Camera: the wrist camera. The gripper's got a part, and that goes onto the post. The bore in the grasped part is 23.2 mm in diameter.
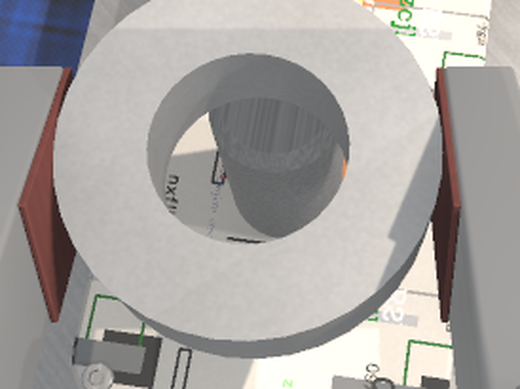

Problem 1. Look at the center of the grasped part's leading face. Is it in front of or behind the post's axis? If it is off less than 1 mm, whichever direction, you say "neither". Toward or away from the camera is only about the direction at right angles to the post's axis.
in front
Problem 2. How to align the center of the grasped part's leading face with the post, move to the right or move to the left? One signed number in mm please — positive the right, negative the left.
4.3
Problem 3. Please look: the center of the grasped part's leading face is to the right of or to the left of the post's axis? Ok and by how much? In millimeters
4.3 mm left
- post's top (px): (275,102)
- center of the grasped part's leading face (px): (257,182)
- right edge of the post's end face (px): (328,92)
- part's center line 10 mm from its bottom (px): (250,156)
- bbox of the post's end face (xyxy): [221, 53, 329, 153]
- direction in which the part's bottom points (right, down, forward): [0.00, 0.33, 0.95]
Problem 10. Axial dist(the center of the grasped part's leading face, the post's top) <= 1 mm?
no
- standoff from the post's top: 6.2 mm
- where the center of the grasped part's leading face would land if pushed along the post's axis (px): (260,196)
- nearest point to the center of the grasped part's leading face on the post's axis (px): (272,84)
